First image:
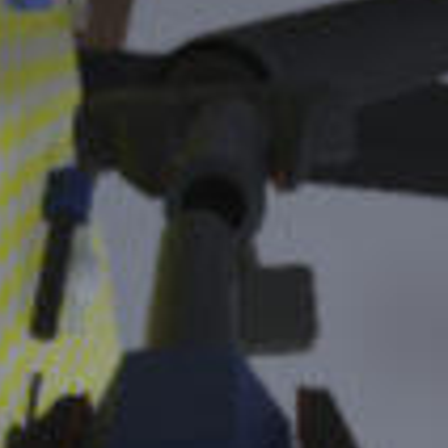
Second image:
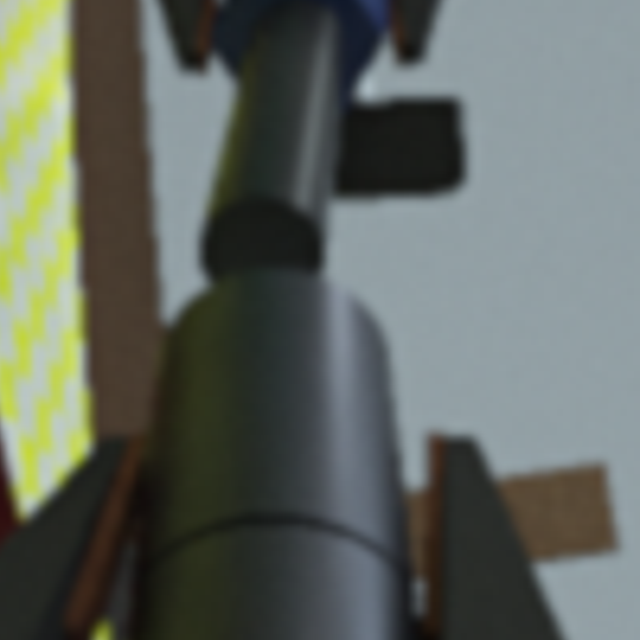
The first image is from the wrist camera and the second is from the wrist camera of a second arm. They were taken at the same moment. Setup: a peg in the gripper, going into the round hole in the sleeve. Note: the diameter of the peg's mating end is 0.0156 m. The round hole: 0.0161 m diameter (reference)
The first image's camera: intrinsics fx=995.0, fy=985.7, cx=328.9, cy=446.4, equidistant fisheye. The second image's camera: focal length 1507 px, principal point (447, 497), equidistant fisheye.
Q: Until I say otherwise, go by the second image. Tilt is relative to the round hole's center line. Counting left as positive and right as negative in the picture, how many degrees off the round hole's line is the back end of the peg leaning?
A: -3°
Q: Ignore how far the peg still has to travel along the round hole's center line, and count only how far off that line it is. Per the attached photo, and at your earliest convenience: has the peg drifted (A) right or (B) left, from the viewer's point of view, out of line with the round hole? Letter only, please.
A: B
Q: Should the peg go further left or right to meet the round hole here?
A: right
